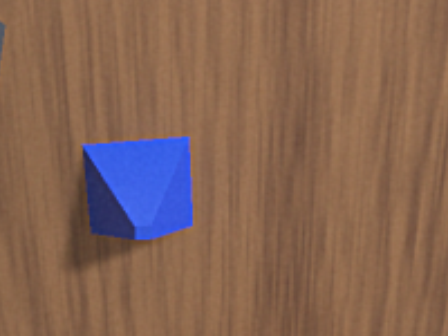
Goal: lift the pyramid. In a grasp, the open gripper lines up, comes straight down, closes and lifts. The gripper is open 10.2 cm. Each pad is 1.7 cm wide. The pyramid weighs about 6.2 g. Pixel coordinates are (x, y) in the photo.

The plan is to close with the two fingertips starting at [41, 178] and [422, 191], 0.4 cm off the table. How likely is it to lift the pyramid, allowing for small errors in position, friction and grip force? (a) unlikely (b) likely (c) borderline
c
